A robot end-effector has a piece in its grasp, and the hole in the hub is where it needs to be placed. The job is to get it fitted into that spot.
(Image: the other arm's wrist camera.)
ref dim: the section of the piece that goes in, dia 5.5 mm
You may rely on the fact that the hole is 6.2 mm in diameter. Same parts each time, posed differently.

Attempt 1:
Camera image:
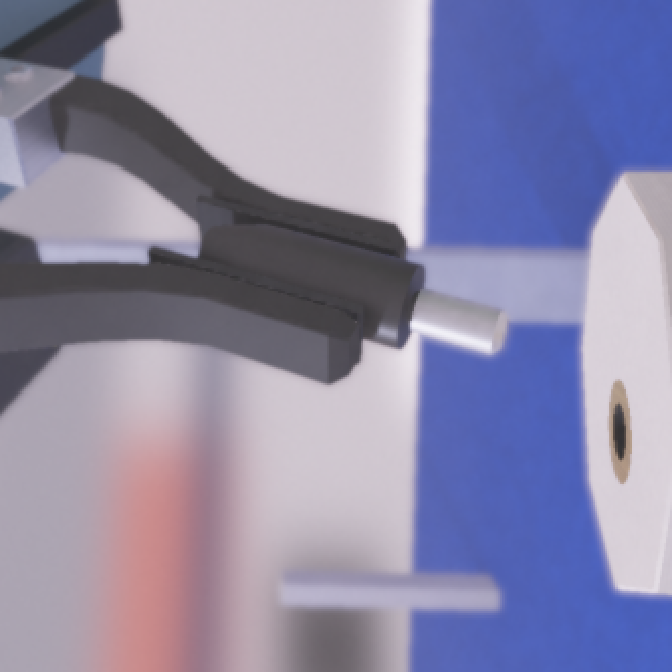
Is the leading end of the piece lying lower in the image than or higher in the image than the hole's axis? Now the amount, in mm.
10.0 mm higher
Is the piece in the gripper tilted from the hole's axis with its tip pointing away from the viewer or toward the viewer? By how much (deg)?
10° toward
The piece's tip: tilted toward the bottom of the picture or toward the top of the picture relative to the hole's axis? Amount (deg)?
15° down

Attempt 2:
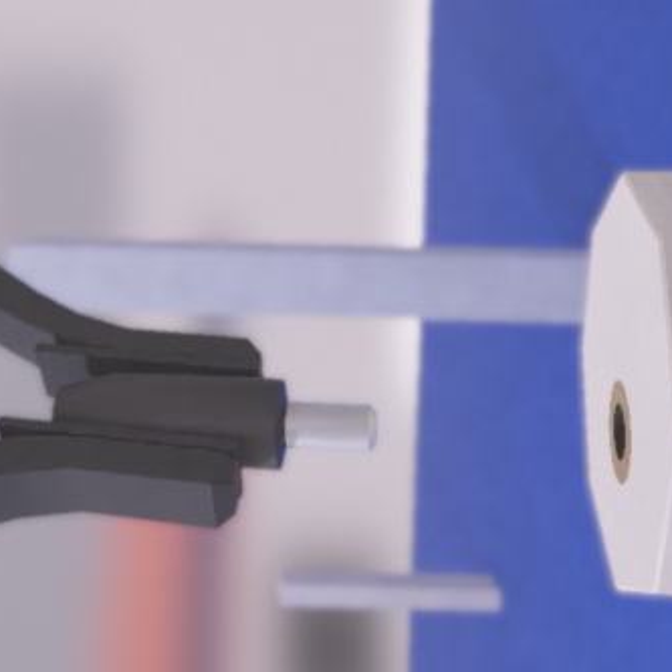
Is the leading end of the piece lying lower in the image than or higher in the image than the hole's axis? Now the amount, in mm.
1.3 mm lower
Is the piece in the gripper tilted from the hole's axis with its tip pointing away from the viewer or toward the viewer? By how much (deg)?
1° away
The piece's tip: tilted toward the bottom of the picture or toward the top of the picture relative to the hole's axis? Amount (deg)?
1° up

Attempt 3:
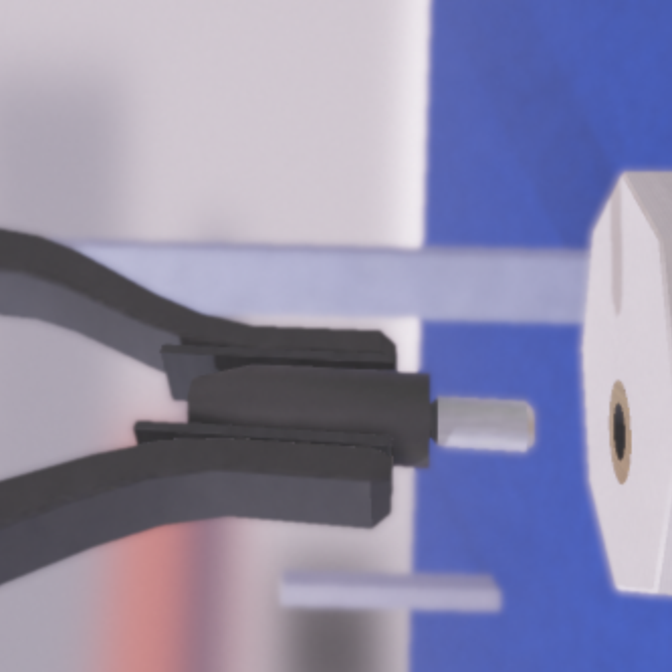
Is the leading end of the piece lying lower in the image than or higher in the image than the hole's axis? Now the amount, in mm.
0.0 mm
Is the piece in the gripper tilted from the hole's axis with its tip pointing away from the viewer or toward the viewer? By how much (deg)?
0°
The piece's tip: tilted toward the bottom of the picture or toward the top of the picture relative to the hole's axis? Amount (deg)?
0°

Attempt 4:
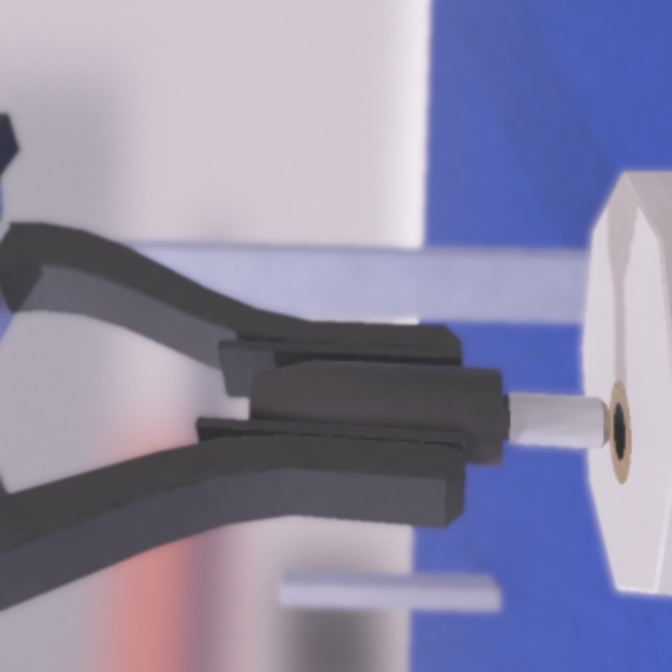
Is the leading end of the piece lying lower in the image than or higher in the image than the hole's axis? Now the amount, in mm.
0.8 mm higher
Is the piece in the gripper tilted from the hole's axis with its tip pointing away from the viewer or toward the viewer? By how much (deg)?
0°
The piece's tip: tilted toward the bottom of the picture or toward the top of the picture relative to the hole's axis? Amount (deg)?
0°

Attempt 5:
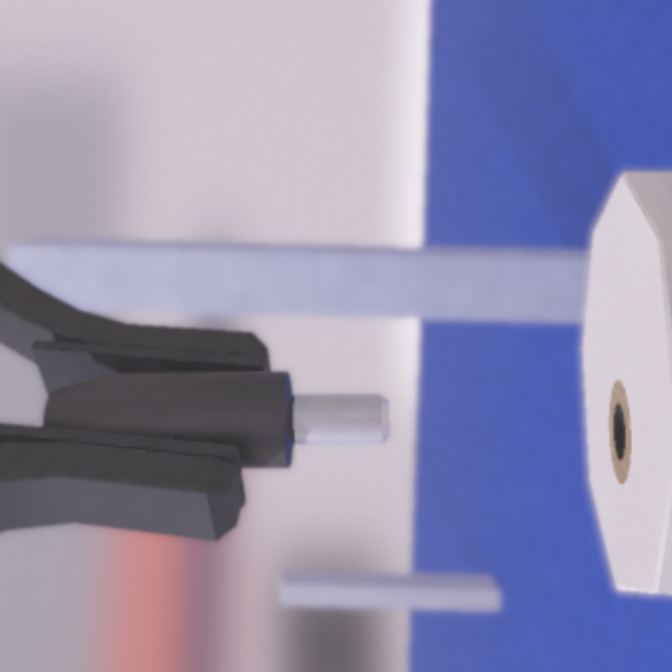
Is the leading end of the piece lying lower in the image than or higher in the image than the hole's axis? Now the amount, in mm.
0.1 mm lower
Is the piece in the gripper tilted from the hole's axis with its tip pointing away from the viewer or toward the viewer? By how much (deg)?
2° away
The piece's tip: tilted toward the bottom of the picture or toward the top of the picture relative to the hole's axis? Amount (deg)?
4° up

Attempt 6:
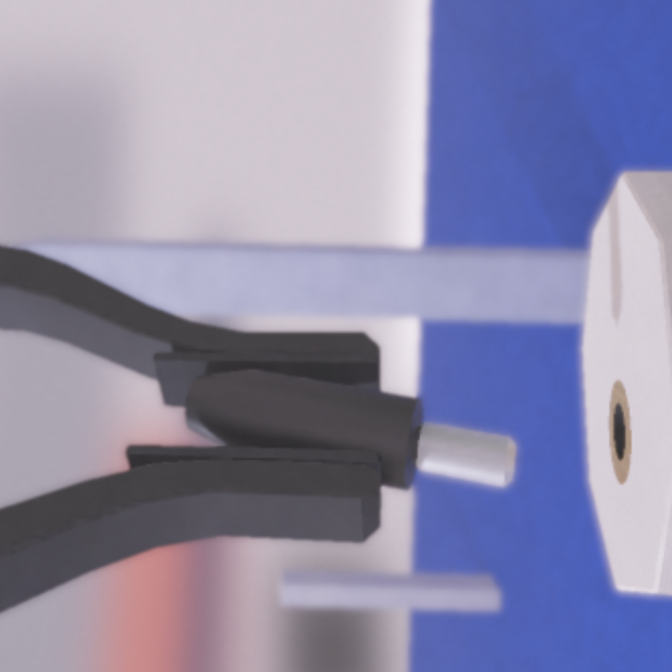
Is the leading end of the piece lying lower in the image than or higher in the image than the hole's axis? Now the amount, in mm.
4.0 mm lower
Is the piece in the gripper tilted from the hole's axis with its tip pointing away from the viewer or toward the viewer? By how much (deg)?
7° toward
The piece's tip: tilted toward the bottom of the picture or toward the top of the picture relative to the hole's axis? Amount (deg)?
7° down

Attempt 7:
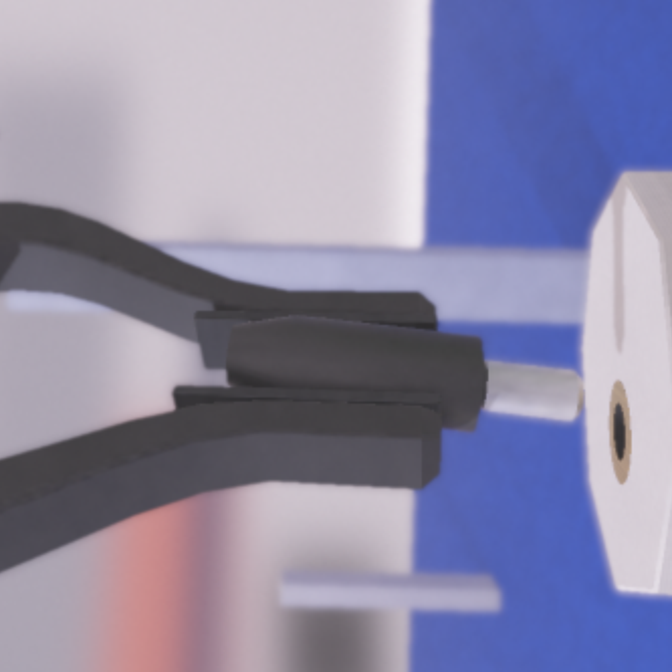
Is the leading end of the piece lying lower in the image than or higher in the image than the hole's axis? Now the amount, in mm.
3.5 mm higher
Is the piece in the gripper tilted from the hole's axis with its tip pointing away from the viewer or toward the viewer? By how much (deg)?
5° away
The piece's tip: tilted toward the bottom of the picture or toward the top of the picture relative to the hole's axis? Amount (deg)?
4° down

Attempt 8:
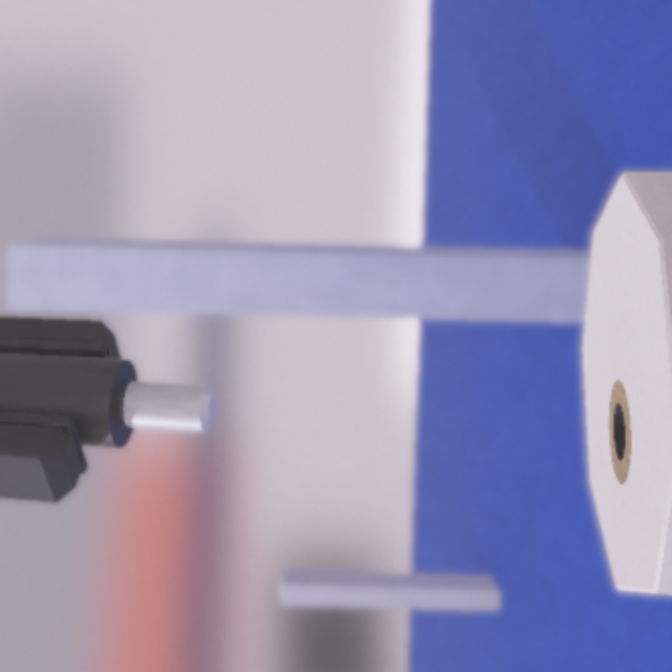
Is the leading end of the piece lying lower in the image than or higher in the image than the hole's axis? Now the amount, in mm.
0.2 mm lower
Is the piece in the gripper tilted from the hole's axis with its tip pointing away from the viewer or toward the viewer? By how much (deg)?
0°
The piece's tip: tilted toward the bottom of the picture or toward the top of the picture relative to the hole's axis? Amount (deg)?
0°
